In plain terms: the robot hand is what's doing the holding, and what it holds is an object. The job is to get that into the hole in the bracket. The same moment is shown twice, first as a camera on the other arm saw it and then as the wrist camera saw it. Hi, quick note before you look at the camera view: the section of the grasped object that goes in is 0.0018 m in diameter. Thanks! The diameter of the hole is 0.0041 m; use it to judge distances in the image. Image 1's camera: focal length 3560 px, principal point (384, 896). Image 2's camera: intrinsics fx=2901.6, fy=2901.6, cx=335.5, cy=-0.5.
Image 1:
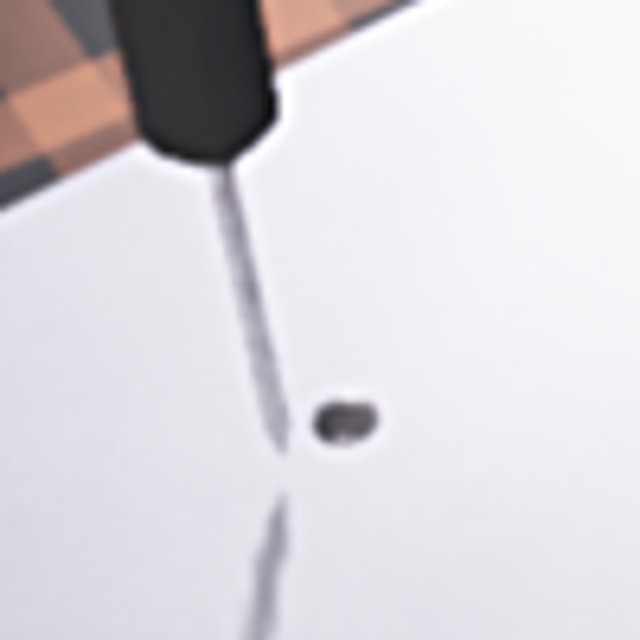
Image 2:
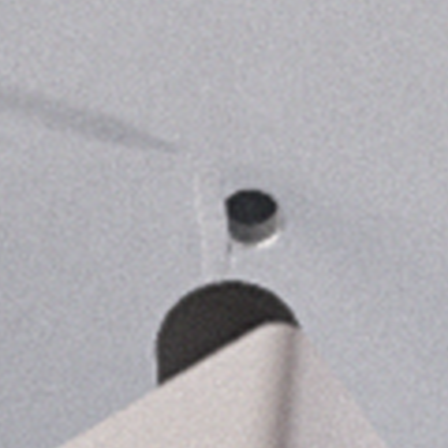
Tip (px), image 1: (283, 457)
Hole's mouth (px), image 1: (345, 420)
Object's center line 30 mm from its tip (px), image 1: (200, 77)
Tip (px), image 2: (205, 165)
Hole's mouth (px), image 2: (250, 219)
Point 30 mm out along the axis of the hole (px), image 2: (244, 432)
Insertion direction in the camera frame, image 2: [-0.02, -0.34, 0.94]
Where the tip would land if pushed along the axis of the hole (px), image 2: (206, 158)
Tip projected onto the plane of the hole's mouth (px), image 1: (286, 469)
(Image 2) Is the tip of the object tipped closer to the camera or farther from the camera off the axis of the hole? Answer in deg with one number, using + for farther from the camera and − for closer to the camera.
0
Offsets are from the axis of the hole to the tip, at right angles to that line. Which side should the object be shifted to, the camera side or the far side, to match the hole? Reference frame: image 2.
The far side, 4 mm.
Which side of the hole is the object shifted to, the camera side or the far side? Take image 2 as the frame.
The camera side, 4 mm.
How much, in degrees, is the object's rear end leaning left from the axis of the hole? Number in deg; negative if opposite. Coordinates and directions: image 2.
-4
